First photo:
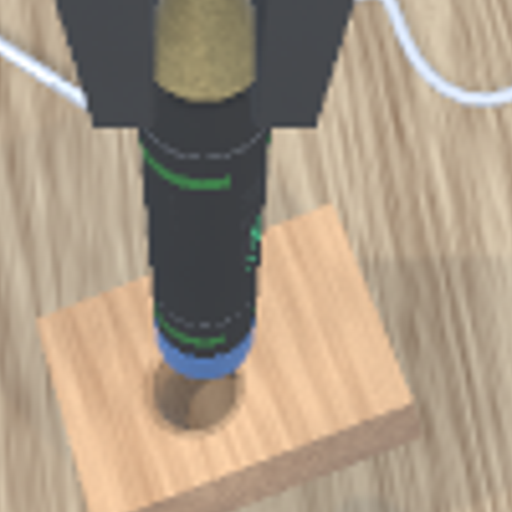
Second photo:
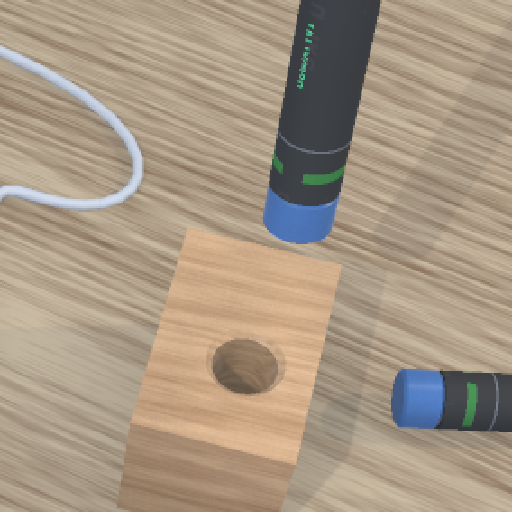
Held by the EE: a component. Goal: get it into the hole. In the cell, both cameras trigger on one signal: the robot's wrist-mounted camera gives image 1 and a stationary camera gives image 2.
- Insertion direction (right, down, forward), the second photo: [-0.05, 0.49, 0.87]
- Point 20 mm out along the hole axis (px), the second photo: [257, 315]
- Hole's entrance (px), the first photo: [193, 384]
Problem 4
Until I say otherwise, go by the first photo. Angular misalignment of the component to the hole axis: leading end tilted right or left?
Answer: Left
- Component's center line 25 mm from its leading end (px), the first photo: [204, 276]
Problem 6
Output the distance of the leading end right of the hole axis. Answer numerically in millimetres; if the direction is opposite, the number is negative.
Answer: +10.5
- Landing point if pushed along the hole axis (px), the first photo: [245, 383]
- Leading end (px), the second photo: [296, 224]
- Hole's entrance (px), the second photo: [245, 362]
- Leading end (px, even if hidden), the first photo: [204, 332]
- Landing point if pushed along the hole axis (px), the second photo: [266, 335]
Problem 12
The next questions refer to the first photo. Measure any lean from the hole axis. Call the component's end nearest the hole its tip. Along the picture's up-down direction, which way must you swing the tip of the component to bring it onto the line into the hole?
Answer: Upward
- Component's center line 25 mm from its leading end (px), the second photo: [314, 135]
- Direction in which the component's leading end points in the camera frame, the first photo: [0.00, 0.55, 0.84]
